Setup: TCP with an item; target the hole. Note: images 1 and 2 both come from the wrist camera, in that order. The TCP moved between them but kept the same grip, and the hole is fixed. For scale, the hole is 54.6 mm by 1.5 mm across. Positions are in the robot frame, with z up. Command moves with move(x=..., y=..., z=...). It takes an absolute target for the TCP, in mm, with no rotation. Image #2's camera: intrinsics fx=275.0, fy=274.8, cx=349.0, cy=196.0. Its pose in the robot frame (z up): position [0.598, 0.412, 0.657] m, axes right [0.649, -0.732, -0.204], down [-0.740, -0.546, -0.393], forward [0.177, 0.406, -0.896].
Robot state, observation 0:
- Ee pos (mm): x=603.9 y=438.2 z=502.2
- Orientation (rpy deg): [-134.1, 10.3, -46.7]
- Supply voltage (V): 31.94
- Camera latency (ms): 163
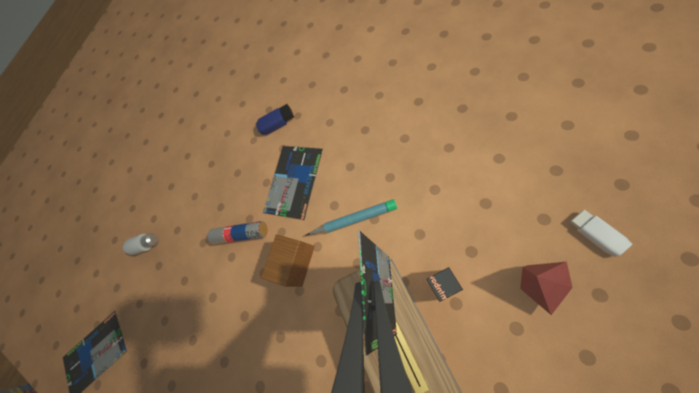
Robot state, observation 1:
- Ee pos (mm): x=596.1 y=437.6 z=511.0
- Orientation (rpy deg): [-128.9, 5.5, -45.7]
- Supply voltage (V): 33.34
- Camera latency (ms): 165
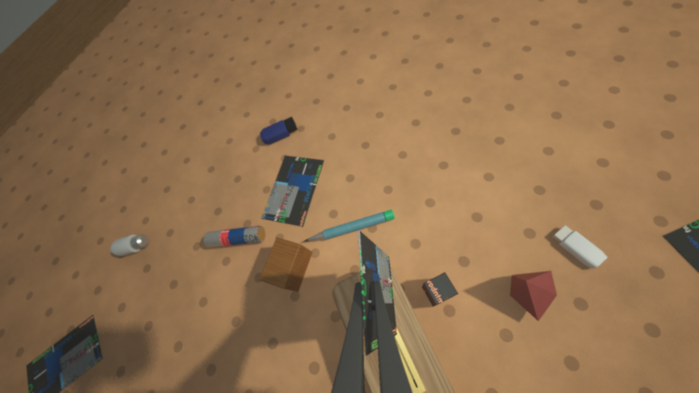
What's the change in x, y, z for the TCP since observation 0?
x=-7.8 y=-0.6 z=8.8
